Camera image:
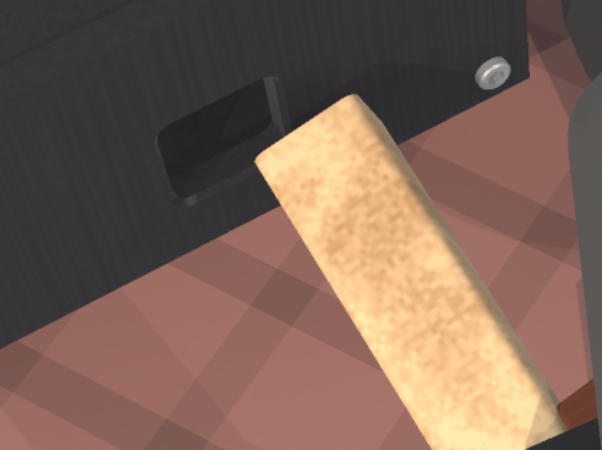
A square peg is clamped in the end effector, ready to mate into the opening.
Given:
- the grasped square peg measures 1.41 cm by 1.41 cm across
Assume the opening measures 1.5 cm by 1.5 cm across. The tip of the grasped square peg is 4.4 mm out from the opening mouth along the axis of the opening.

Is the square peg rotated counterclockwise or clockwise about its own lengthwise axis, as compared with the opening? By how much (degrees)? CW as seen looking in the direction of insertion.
Counterclockwise, 17.9 degrees
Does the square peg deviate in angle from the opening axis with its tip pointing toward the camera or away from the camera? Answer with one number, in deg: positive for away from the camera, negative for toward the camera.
-10.9
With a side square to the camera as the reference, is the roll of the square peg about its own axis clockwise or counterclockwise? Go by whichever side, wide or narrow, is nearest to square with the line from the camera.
Counterclockwise
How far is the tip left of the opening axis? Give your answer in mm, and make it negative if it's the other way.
-9.0
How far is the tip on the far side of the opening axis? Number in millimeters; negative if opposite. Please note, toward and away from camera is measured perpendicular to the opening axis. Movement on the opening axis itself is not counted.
4.1
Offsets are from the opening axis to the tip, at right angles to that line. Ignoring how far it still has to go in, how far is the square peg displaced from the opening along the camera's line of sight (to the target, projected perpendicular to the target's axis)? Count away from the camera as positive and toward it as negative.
+4.1 mm
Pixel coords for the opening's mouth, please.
(226, 143)
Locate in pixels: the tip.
(319, 142)
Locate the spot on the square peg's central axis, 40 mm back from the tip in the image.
(496, 424)
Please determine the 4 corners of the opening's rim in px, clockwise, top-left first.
(157, 134), (274, 75), (290, 151), (178, 208)
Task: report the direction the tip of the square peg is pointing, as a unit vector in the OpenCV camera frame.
[-0.52, -0.82, 0.22]
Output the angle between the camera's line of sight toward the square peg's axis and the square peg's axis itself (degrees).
67.8 degrees
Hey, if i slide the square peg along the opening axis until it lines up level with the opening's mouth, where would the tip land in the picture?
(301, 116)
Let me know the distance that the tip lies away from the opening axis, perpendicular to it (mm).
9.9 mm
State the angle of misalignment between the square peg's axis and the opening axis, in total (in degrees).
11.2 degrees
